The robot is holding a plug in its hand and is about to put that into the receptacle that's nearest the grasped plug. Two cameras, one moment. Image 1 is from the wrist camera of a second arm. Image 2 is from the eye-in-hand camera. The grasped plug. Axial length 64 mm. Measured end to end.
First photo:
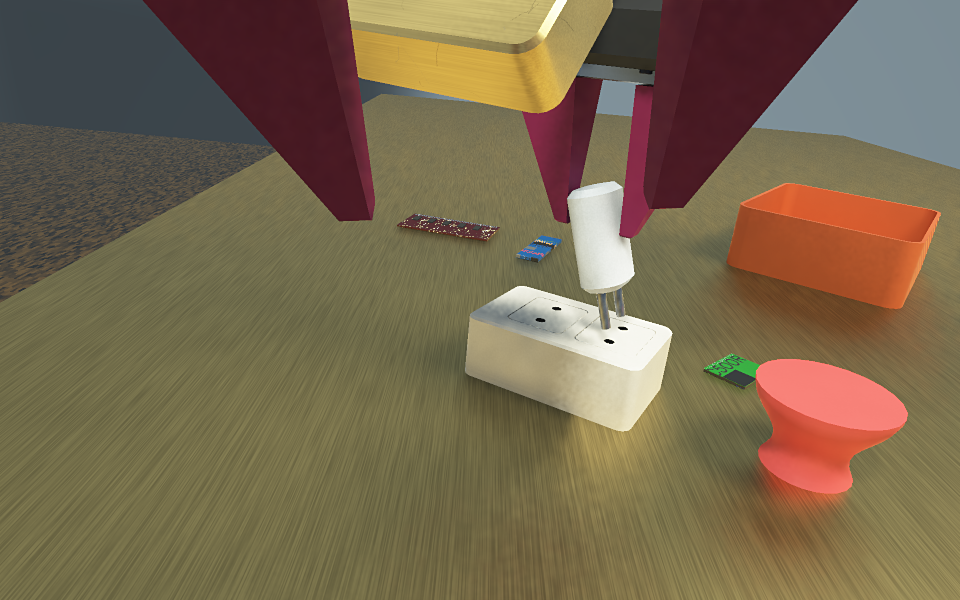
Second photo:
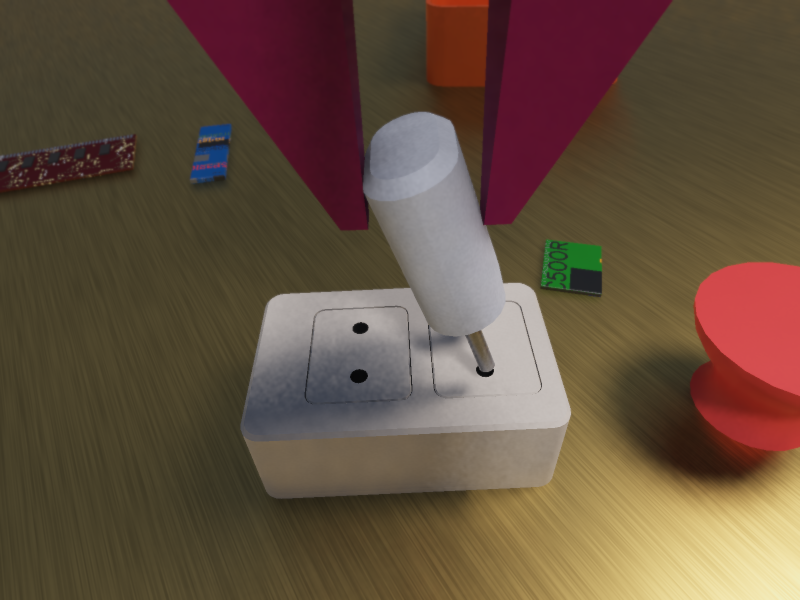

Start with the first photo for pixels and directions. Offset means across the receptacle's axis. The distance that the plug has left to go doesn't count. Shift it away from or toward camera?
Away

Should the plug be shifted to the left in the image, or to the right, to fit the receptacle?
It should be shifted to the right.

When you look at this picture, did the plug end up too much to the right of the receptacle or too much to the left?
left

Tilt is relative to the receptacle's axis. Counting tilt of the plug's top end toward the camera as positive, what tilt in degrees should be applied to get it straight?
5.6°

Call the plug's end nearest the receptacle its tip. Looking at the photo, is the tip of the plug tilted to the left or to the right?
To the right.

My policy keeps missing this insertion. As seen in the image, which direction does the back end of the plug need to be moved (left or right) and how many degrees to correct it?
Right, 17.5 degrees

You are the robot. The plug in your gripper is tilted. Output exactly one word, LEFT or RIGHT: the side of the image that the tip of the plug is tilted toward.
RIGHT
